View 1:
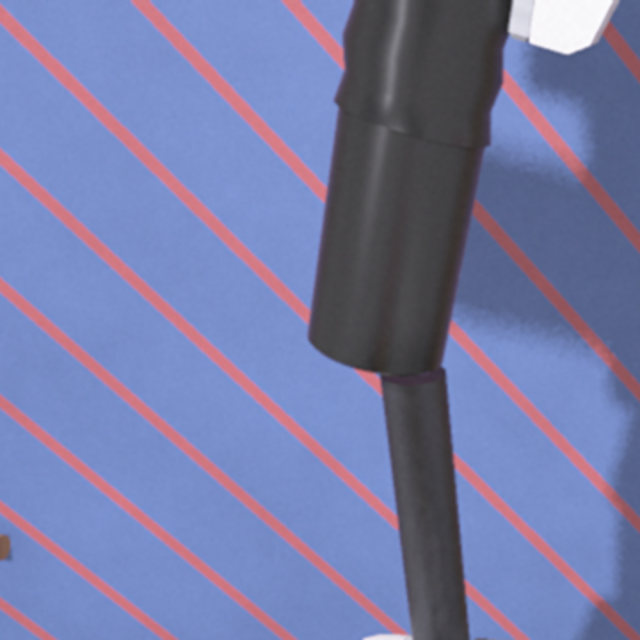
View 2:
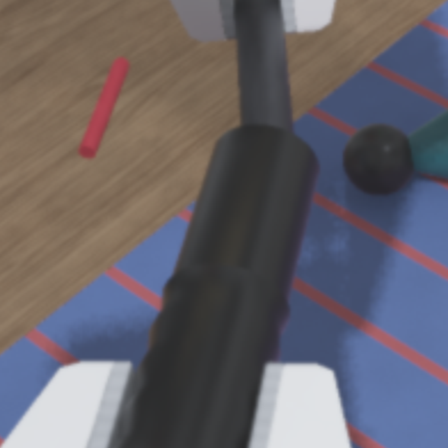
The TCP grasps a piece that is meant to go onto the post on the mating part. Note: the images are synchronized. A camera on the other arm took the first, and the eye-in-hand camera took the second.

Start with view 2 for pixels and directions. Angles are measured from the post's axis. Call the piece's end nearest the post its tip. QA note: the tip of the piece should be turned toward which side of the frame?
Left
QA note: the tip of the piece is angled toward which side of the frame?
Right
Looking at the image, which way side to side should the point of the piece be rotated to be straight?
Left
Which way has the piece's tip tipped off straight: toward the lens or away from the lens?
Toward the lens, by 5°.
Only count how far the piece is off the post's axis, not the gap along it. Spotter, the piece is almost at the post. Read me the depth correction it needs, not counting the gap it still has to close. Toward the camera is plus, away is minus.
-7.9 mm
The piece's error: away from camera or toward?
Toward the camera.
